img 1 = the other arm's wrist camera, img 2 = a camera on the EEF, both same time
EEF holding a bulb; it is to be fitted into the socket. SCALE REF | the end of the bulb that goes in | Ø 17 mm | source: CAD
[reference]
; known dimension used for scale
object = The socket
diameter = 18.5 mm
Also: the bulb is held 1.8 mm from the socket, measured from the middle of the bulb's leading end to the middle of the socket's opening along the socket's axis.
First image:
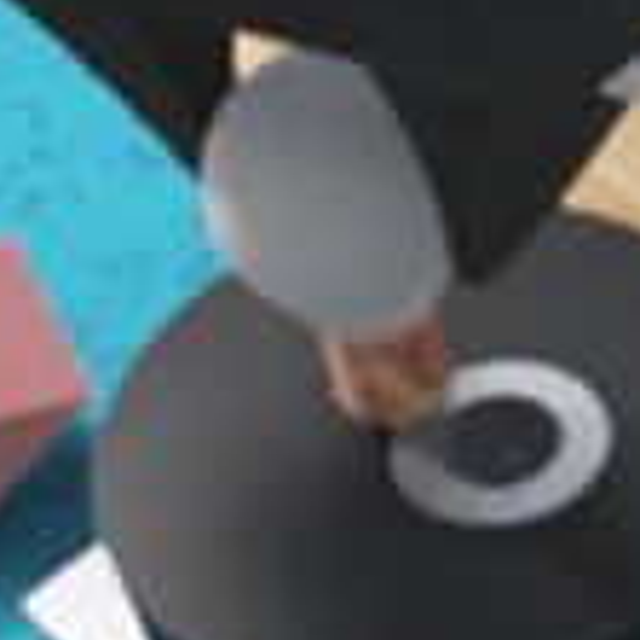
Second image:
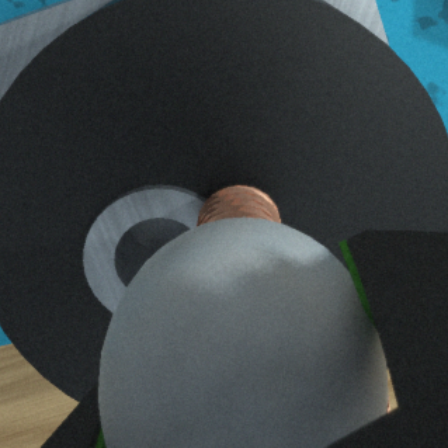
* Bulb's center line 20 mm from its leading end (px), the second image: [240, 282]
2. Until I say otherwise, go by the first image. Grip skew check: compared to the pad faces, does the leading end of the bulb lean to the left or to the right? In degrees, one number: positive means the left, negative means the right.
0
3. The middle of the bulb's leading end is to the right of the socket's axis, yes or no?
No
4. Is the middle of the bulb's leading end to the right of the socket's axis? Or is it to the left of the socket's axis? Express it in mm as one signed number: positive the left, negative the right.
+13.1
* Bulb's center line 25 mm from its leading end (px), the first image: [362, 256]
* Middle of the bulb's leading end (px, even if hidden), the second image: [238, 223]
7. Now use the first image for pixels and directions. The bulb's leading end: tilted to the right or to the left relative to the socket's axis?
Right
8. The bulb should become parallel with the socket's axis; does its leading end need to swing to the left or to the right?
Left
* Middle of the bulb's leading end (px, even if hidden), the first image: [396, 386]
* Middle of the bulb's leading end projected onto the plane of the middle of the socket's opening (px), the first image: [397, 394]
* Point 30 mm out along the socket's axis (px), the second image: [138, 376]
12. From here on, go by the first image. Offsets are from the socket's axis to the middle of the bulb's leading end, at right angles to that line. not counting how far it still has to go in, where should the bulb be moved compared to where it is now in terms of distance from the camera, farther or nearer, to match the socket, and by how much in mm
nearer, 12.8 mm
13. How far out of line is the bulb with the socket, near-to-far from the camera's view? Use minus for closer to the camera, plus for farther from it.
+12.8 mm
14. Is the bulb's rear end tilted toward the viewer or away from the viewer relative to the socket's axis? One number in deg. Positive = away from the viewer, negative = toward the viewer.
-2
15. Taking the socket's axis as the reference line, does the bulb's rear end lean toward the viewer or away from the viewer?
Toward
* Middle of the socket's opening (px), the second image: [159, 259]
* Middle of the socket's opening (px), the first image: [499, 439]
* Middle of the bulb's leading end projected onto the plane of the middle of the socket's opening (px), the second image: [238, 218]
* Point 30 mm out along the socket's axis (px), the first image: [473, 274]
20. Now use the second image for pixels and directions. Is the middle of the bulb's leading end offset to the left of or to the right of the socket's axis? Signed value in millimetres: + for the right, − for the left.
+15.5
